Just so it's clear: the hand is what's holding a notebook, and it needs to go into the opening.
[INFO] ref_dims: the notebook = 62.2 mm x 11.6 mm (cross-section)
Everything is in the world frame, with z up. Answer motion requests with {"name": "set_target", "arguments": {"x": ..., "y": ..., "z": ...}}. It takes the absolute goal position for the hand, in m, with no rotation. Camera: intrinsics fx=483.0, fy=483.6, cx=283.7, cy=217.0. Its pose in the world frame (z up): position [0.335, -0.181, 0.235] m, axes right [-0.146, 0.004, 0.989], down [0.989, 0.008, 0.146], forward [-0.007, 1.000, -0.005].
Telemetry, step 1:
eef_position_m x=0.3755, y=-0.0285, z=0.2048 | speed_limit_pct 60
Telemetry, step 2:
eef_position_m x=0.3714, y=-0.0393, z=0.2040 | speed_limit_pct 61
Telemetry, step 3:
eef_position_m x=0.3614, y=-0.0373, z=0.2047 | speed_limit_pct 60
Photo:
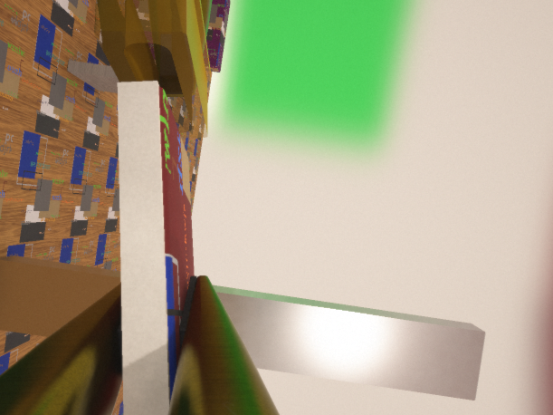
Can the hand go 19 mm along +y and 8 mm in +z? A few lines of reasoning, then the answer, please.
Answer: Now at x=0.3614, y=-0.0373, z=0.2047
Move by x=0.0000, y=0.0190, z=0.0080
x: 0.3614 + 0.0000 = 0.3614
y: -0.0373 + 0.0190 = -0.0183
z: 0.2047 + 0.0080 = 0.2127
=> {"name": "set_target", "arguments": {"x": 0.3614, "y": -0.0183, "z": 0.2127}}
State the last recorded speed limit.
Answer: 60%
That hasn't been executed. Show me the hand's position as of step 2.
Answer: x=0.3714, y=-0.0393, z=0.2040
